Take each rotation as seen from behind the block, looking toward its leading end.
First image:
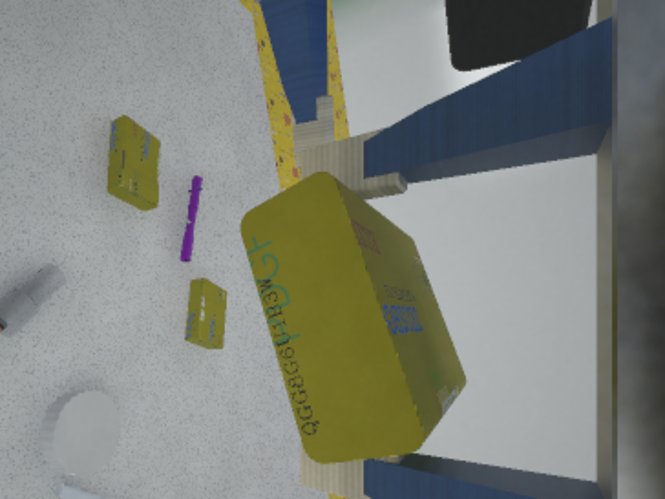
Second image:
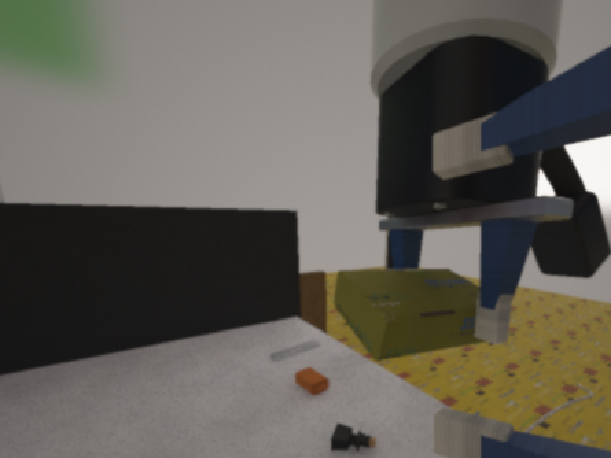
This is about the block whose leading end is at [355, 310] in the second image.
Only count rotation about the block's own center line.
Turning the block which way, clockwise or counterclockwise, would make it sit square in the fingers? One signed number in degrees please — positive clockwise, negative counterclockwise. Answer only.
18
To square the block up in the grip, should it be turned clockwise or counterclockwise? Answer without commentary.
clockwise
